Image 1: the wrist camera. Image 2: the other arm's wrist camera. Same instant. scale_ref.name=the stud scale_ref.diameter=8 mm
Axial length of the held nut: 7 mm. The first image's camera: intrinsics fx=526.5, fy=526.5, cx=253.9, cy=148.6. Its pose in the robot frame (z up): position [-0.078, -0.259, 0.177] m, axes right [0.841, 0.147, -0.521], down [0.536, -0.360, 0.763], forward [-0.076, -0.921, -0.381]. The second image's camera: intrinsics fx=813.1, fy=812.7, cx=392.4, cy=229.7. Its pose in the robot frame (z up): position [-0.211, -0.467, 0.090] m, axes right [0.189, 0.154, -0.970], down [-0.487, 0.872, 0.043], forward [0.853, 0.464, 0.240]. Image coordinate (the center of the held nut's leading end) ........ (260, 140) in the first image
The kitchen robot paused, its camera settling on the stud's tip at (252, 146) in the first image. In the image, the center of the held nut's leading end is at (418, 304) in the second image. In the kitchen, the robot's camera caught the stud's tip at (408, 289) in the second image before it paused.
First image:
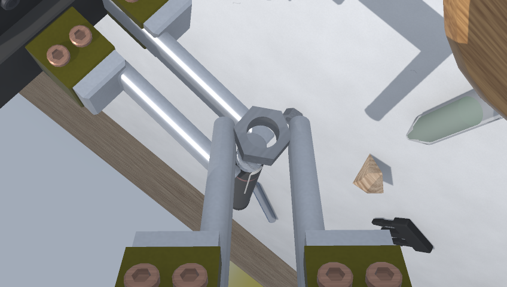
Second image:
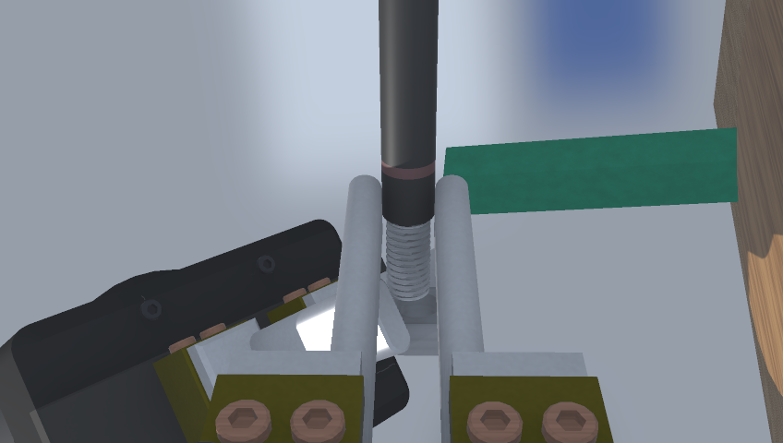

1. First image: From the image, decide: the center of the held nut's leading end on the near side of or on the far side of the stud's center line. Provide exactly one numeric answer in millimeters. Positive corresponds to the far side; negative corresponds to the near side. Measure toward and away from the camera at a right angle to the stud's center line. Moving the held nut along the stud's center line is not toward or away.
1
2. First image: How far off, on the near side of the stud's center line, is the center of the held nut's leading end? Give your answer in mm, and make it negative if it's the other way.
-1
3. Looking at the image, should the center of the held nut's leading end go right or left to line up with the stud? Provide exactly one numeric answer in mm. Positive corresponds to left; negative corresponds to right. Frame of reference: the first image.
2
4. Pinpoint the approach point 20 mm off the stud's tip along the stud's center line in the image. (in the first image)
(258, 125)
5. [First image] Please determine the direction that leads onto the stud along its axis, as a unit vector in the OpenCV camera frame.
[-0.07, 0.24, 0.97]
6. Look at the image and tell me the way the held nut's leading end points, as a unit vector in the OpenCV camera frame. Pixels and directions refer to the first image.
[-0.07, 0.28, 0.96]
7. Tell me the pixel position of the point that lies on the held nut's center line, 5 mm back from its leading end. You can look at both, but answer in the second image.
(418, 327)
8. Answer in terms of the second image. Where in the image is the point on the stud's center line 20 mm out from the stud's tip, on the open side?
(408, 375)
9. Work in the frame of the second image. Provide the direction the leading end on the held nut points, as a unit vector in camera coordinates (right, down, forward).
[-0.04, -0.88, -0.47]
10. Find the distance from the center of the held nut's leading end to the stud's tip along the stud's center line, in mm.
4
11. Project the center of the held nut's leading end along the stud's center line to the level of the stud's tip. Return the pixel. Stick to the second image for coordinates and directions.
(418, 287)
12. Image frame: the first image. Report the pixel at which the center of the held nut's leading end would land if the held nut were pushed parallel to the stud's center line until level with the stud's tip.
(259, 144)
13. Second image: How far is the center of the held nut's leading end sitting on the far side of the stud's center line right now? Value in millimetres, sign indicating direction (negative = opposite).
1
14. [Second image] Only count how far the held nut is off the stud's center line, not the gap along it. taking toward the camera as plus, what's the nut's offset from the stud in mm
-1 mm
